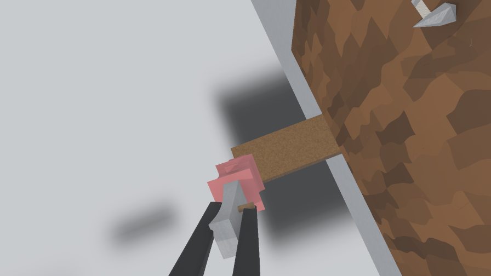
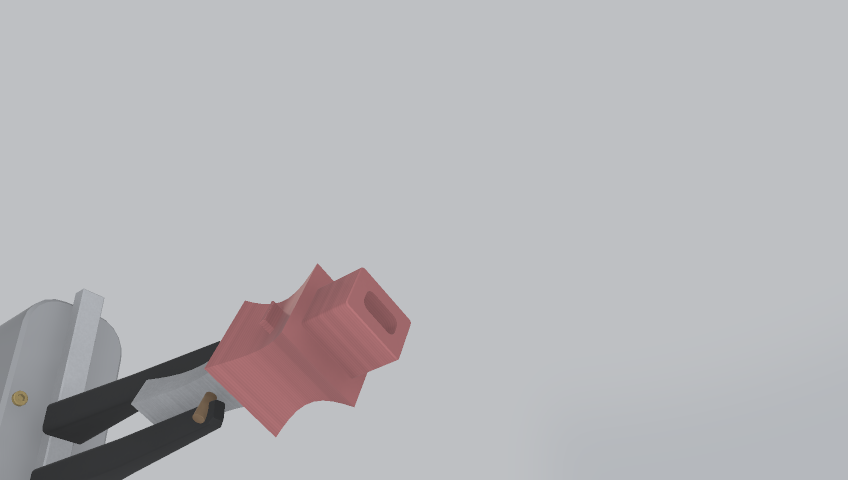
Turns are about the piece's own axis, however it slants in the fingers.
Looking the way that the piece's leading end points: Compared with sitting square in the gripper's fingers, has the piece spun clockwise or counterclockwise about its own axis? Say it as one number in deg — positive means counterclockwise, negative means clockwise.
+23

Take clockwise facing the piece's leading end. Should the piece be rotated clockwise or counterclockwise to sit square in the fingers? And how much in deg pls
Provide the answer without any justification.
23° counterclockwise

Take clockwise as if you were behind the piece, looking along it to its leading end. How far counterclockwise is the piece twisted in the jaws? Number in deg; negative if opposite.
+23

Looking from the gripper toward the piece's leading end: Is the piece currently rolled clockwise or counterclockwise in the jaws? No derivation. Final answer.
Counterclockwise
